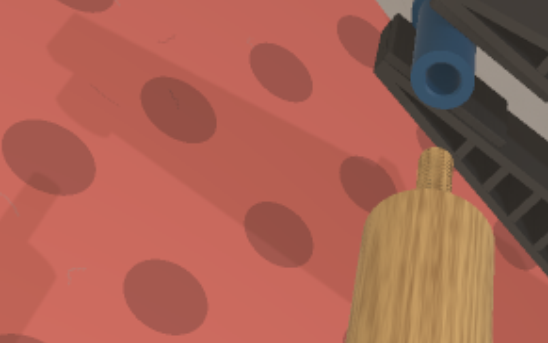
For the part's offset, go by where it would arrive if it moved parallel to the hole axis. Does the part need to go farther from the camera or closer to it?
Closer to the camera, by 1.6 mm.

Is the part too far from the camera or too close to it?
Too far from the camera, by 1.6 mm.

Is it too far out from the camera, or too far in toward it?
Too far out from the camera, 1.6 mm.
